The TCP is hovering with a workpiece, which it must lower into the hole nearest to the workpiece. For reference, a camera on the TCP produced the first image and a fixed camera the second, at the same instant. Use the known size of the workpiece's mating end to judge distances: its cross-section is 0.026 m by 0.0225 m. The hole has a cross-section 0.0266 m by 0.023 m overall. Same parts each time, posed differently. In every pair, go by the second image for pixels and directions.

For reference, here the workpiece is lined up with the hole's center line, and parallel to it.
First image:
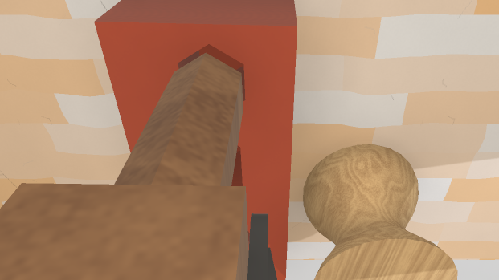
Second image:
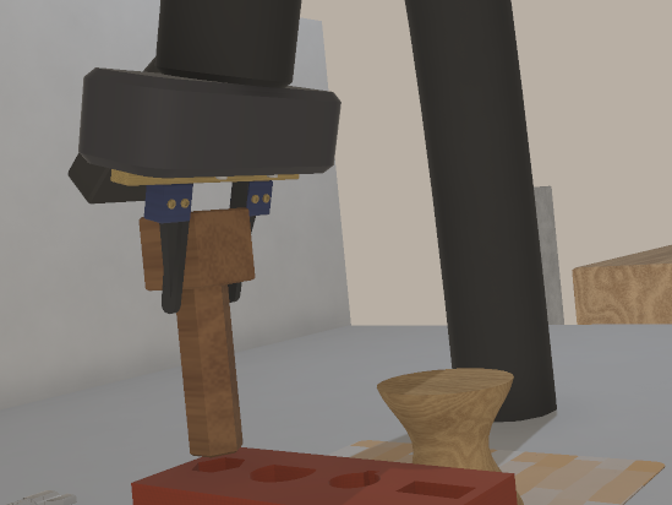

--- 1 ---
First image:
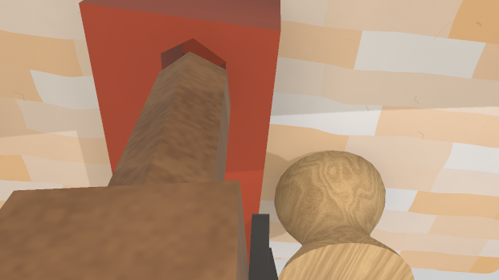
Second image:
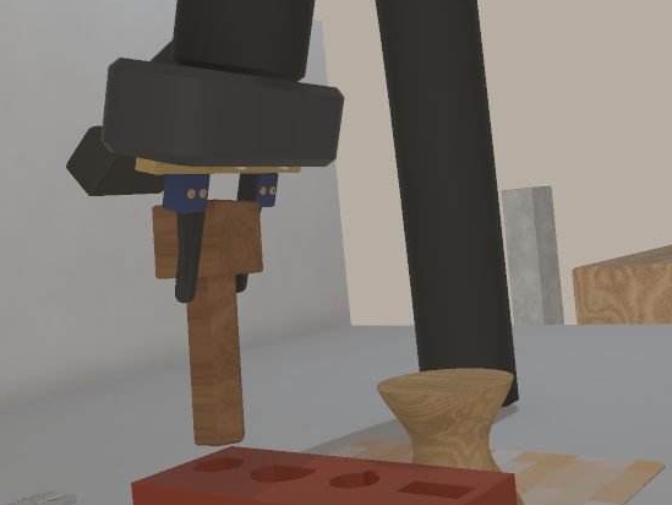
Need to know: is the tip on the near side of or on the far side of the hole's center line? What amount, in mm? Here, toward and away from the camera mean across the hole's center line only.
2 mm to the far side
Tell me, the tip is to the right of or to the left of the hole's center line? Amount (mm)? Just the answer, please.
2 mm right
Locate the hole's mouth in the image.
(218, 464)
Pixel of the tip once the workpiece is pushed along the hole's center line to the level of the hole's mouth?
(222, 463)

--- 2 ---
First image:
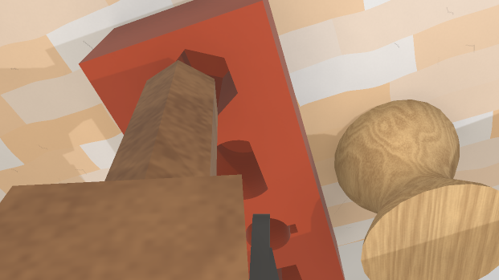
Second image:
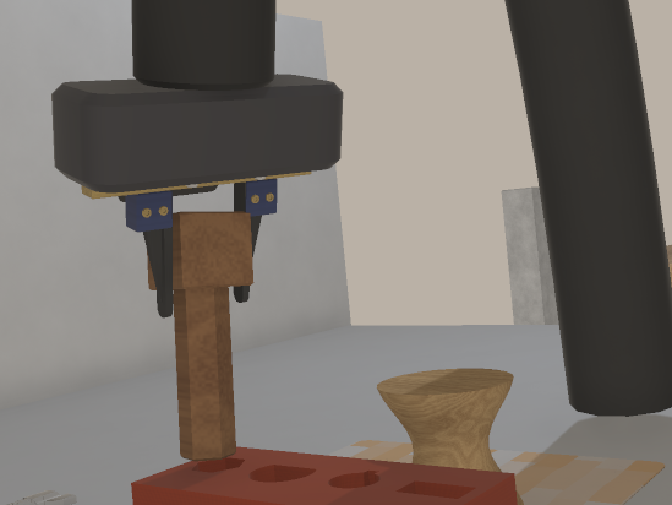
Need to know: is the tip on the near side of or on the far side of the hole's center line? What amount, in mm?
4 mm to the near side
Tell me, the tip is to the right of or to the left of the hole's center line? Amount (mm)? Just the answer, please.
4 mm left
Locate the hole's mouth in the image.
(218, 464)
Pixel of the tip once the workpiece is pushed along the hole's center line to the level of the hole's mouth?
(209, 468)

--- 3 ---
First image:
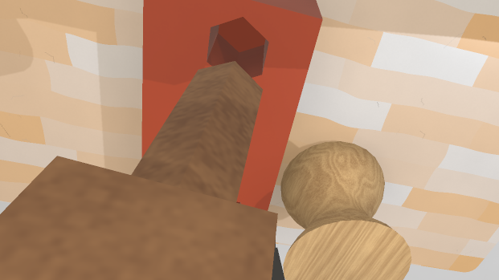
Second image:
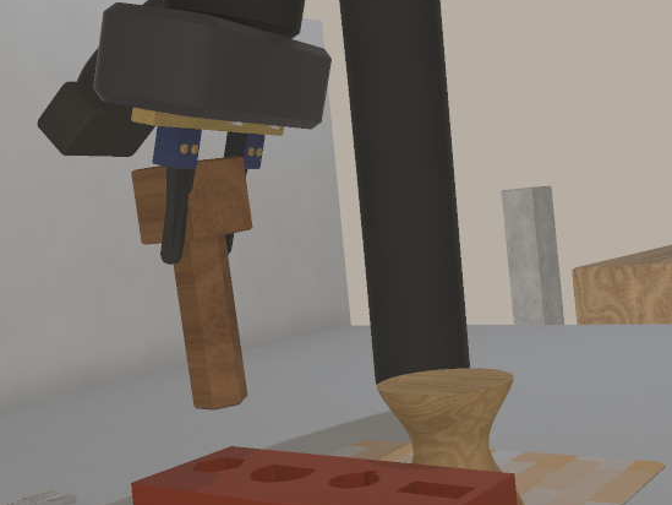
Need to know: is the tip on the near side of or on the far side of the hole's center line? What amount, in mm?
4 mm to the near side
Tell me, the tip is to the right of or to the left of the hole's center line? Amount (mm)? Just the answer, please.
4 mm right
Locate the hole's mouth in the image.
(218, 464)
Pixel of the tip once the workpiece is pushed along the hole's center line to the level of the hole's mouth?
(227, 465)

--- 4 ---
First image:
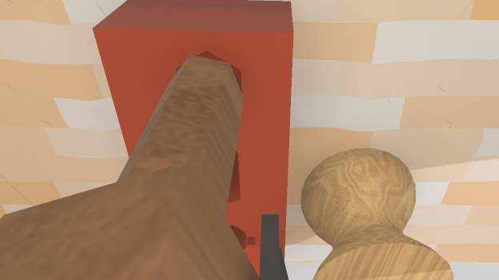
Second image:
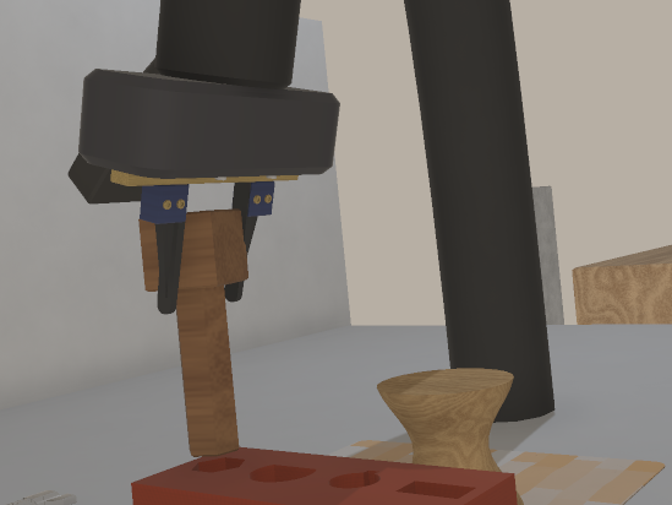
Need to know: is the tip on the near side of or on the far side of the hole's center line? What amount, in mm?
2 mm to the far side
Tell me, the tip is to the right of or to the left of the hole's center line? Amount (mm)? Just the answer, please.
1 mm left
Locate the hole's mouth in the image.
(218, 464)
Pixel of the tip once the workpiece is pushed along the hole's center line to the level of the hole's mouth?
(215, 464)

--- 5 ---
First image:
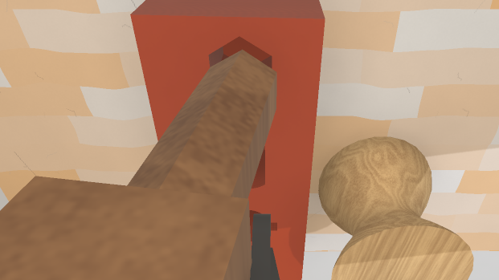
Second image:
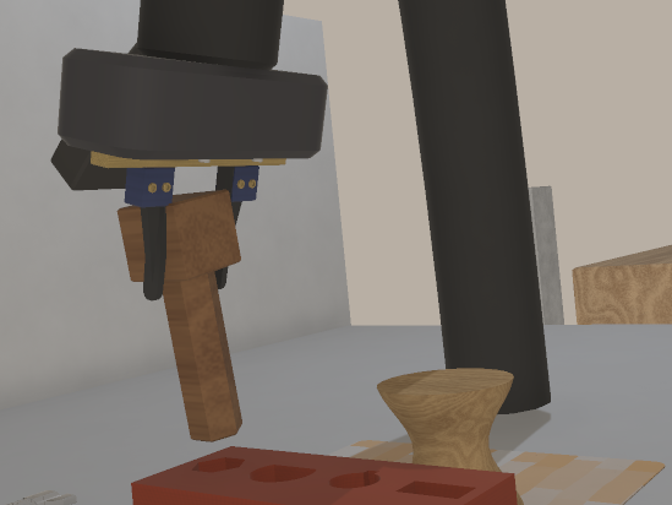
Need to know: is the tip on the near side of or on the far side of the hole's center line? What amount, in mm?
2 mm to the far side
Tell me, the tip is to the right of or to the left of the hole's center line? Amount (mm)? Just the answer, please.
1 mm right
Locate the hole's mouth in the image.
(218, 464)
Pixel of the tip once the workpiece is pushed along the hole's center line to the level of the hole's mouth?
(220, 463)
